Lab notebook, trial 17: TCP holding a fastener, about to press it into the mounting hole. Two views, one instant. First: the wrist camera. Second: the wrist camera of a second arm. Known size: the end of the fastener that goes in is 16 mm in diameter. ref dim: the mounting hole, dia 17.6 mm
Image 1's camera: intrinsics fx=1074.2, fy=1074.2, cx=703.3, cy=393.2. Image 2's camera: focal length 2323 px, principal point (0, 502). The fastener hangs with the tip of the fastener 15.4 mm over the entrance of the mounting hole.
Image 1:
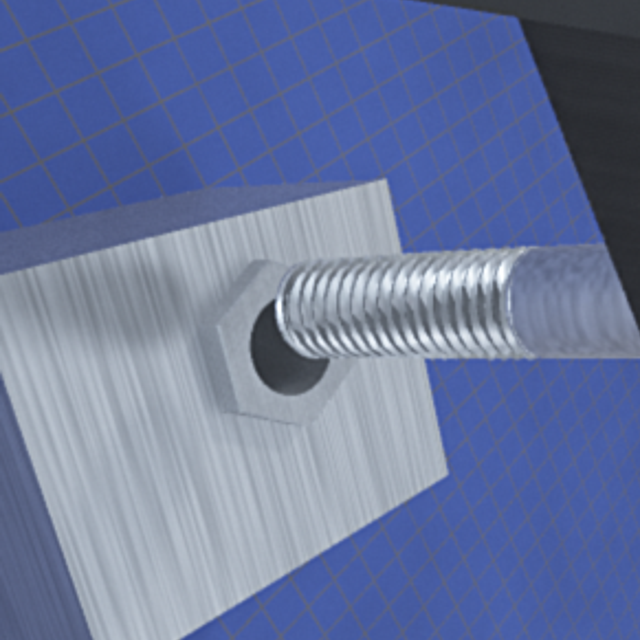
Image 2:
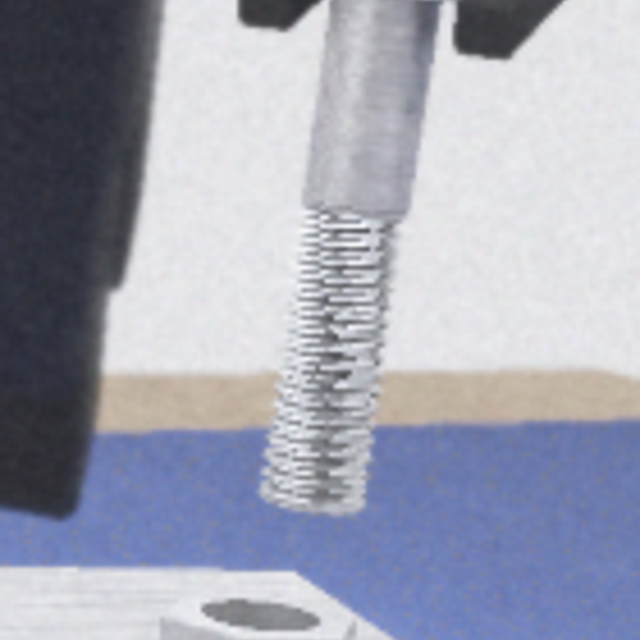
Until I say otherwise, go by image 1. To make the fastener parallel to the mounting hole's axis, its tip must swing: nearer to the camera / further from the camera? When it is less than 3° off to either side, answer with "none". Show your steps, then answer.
Tip at (312, 309)
50 mm back along its center line: (578, 301)
If it were straight, that would be at (572, 315)
The difference has a component of 6.1 px further from the camera
At about 4.23 px/mm, that's 6.1 / 4.23 = 1.4 mm
Its rear end leans asin(1.4 / 50) = 2° that way, so its tip points nearer to the camera
Answer: none

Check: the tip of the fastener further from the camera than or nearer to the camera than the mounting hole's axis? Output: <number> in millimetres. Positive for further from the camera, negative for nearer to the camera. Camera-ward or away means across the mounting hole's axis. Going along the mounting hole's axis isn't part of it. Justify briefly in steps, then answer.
Image 1: tip at (312, 309), mounting hole at (292, 345)
Image 2: tip at (310, 502), mounting hole at (260, 615)
Let g be the gap along the axis, d the offset away from image 1's camera, and s the offset downward in image 1
s ≈ -6.1 mm
In image 1 it looks 2.7 mm out along the axis: 0.65 g + 0.76 d + 0.02 s = 2.7
In image 2 it looks 17.3 mm out along the axis: 0.97 g - 0.24 d - 0.01 s = 17.3
Solving: g = 15.4 mm, d = -9.5 mm
Answer: -9.5

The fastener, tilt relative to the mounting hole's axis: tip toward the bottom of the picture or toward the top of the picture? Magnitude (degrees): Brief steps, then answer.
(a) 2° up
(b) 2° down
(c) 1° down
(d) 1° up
Tip at (312, 309)
50 mm back along its center line: (578, 301)
If it were straight, that would be at (572, 315)
The difference has a component of 14.7 px toward the top of the picture
At about 7.33 px/mm, that's 14.7 / 7.33 = 2.0 mm
Its rear end leans asin(2.0 / 50) = 2° that way, so its tip points toward the bottom of the picture
Answer: b
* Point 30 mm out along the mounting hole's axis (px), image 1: (424, 351)
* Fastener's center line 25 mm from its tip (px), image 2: (335, 335)
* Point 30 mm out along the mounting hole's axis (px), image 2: (281, 411)
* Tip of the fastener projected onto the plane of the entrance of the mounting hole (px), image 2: (299, 603)
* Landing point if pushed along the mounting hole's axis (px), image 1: (246, 307)

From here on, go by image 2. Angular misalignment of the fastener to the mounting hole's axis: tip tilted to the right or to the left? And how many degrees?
2° left

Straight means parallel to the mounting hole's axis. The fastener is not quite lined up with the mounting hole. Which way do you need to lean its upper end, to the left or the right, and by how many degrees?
To the left, 2°
